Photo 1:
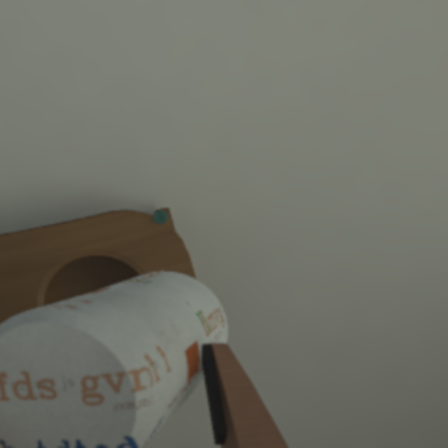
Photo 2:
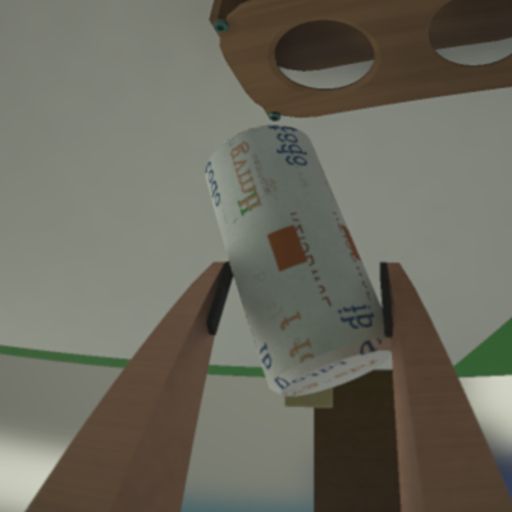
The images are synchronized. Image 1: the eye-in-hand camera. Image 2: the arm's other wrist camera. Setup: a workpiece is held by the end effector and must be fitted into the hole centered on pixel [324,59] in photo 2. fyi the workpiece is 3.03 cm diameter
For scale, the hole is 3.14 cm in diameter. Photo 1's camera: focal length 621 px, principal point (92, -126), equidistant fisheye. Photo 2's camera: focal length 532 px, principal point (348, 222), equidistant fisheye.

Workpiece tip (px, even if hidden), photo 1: (166, 328)
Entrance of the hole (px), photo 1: (96, 304)
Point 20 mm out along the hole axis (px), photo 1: (94, 315)
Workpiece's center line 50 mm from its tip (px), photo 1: (84, 380)
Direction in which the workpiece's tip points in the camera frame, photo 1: [0.38, 0.47, 0.80]
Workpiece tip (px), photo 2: (257, 157)
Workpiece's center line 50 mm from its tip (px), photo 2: (317, 325)
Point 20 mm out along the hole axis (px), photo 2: (322, 107)
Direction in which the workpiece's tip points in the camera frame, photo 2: [-0.35, -0.83, 0.44]
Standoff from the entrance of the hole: 38 mm
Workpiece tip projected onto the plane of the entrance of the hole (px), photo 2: (268, 59)
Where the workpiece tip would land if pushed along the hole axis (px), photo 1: (156, 305)

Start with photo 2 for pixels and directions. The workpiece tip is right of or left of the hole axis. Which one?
Left

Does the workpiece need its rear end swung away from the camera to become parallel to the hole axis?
Yes
